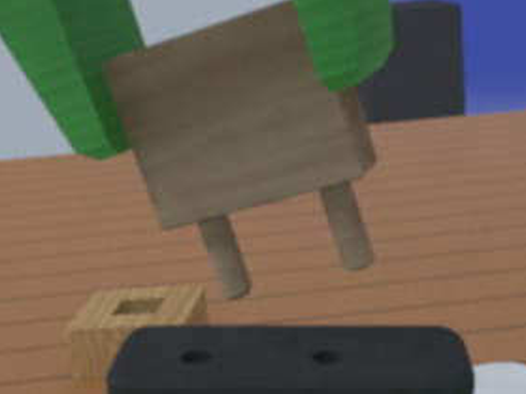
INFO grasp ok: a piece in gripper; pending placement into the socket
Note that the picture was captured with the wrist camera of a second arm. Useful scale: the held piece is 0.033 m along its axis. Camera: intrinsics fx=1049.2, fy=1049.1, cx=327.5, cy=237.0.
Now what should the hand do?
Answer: Swing the piece's tail end 17.7° right and 4.2° to the near side, pivoting on its tip. Roll it 15.1° counterclockwise, as seen from its tail end. Move the piece 4.8 mm left and 1.1 mm to the far side. Then slide it straight in.
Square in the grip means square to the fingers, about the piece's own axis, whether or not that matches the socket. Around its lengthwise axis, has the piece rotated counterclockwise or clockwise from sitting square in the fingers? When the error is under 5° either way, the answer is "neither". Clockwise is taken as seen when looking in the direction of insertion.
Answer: neither
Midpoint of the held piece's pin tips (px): (298, 281)
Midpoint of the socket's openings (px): (261, 357)
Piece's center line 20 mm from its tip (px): (247, 129)
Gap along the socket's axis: 10.6 mm
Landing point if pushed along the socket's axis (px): (299, 359)
